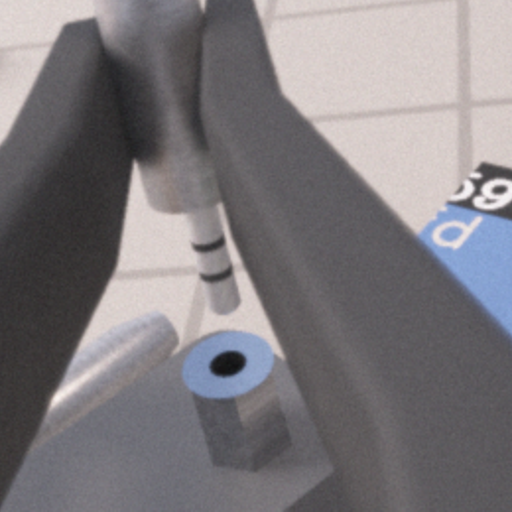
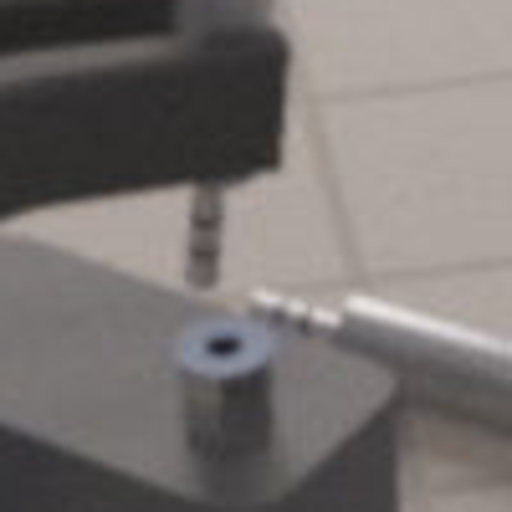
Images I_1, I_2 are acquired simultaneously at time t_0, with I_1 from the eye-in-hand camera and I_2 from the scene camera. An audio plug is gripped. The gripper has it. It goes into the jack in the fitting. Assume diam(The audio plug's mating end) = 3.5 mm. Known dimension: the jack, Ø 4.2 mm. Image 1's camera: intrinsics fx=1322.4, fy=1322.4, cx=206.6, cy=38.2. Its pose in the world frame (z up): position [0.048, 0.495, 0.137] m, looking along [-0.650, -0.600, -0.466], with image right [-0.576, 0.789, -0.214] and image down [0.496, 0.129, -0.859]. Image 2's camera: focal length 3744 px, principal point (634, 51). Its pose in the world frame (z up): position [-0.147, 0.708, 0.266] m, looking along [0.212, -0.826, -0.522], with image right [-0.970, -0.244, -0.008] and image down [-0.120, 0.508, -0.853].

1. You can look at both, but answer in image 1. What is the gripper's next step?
Swing the audio plug's top 8° toward the camera, pivoting on its tip. Move the audio plug 1.3 mm left and 2.5 mm away from the camera. Then push it straight in.
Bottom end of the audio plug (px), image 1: (225, 308)
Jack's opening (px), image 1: (228, 364)
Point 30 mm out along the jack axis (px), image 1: (164, 134)
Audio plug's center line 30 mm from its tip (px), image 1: (156, 41)
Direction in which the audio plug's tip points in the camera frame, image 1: [0.22, 0.92, 0.33]
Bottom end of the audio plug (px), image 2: (201, 285)
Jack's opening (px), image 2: (223, 346)
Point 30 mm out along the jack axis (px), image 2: (203, 99)
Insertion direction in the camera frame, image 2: [0.01, 0.85, 0.52]
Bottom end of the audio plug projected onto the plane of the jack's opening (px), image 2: (207, 360)
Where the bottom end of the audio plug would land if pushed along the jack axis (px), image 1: (244, 376)
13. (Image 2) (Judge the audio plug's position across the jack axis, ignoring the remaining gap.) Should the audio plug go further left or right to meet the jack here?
right
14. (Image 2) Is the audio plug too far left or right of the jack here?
left
